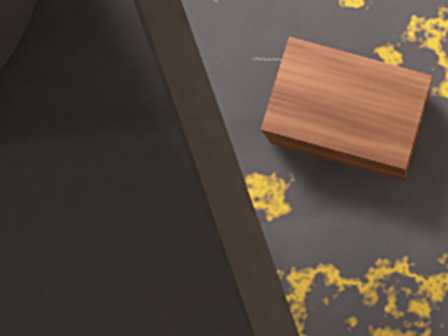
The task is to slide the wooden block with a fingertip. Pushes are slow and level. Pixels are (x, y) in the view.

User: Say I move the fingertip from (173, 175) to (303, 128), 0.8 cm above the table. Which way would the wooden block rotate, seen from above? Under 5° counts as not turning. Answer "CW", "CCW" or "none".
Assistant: none
